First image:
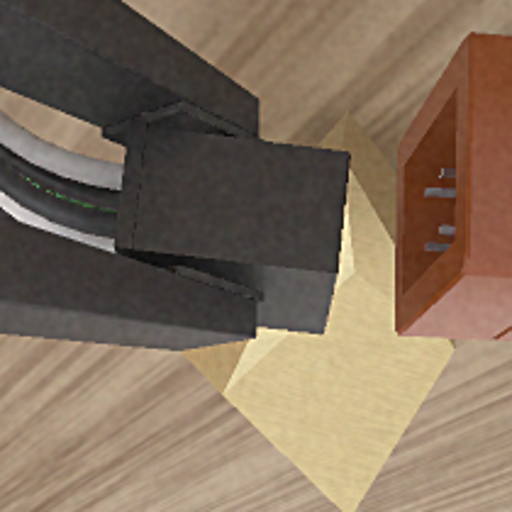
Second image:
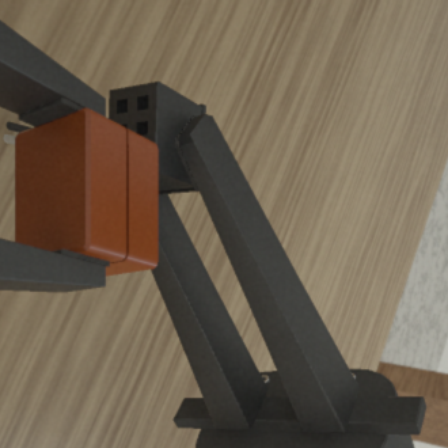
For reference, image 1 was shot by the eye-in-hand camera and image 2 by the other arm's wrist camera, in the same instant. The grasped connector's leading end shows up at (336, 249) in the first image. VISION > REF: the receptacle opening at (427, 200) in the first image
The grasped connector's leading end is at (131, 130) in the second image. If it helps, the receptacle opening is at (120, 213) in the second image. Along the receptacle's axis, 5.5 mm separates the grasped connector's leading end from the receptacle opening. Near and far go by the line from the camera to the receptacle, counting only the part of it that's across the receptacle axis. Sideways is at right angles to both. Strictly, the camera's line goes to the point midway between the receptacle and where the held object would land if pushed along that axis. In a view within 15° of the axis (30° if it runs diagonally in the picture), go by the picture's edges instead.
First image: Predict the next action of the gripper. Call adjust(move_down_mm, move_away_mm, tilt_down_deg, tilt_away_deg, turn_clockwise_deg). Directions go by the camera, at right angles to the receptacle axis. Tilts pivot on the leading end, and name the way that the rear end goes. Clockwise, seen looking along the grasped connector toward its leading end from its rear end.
adjust(-5.9, -21.4, 3, -8, 6)

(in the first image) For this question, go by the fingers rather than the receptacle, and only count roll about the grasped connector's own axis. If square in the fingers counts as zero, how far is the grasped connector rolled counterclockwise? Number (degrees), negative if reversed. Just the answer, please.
+6
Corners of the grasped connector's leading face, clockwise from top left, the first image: (351, 151), (338, 273), (324, 335), (335, 228)
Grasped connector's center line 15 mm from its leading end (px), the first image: (214, 234)
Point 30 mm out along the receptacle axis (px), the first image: (137, 181)
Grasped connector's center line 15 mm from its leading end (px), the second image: (162, 143)
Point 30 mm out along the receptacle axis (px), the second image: (189, 238)
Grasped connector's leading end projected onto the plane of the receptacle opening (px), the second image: (117, 122)
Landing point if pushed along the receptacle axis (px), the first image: (380, 252)
